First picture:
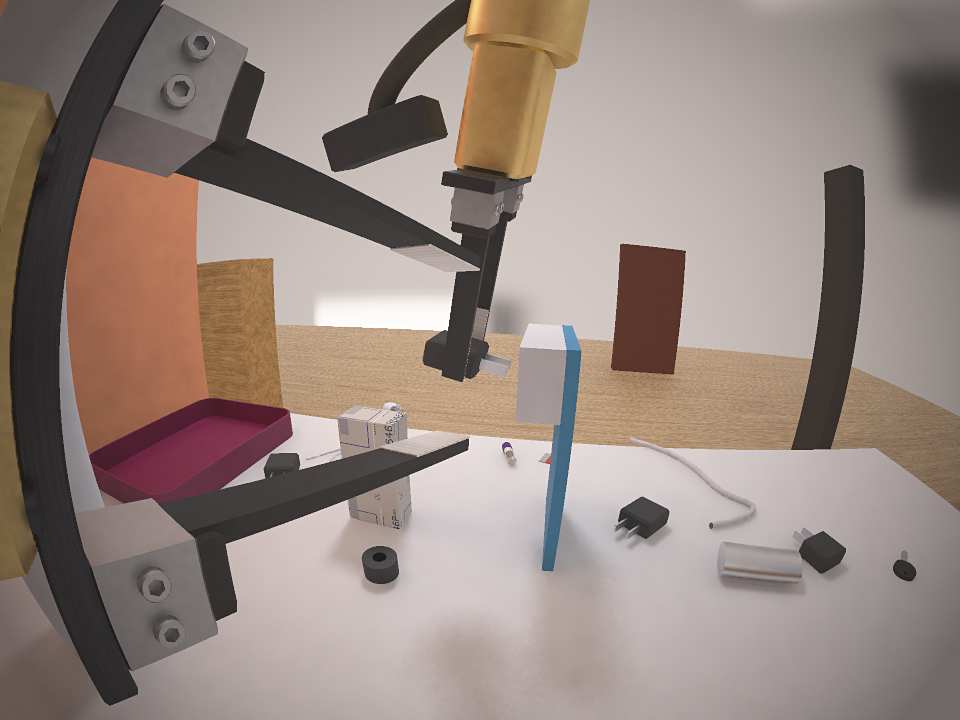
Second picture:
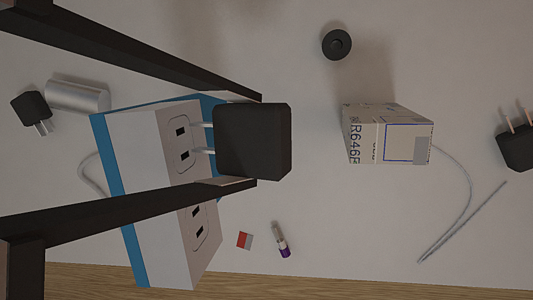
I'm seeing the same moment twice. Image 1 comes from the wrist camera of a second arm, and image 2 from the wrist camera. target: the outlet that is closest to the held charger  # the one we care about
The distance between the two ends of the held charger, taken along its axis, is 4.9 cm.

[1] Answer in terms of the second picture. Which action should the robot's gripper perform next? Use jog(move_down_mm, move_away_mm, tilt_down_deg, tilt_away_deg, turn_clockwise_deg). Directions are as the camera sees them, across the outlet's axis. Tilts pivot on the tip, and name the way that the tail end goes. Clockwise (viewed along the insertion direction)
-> jog(3.2, 1.3, -5, 11, -4)
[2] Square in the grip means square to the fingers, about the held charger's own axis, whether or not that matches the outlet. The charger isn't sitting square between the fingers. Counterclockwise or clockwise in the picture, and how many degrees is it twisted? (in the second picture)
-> Counterclockwise, 13°
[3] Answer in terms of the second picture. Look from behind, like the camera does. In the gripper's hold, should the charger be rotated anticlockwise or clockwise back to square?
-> It should be rotated clockwise by 13 degrees.
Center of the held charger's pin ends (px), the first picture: (508, 368)
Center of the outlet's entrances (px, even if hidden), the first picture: (520, 368)
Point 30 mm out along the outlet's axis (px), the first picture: (471, 365)
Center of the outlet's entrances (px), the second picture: (182, 143)
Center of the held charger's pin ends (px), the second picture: (193, 136)
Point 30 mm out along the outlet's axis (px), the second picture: (239, 140)
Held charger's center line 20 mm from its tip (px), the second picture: (228, 138)
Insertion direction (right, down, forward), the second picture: [-0.97, 0.04, 0.23]
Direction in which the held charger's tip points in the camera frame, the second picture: [-0.91, -0.07, 0.41]
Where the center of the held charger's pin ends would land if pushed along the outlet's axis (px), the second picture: (181, 137)
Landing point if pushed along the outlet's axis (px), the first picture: (520, 369)
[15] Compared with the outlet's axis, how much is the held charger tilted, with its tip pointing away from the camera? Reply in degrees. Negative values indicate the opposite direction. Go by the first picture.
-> 1
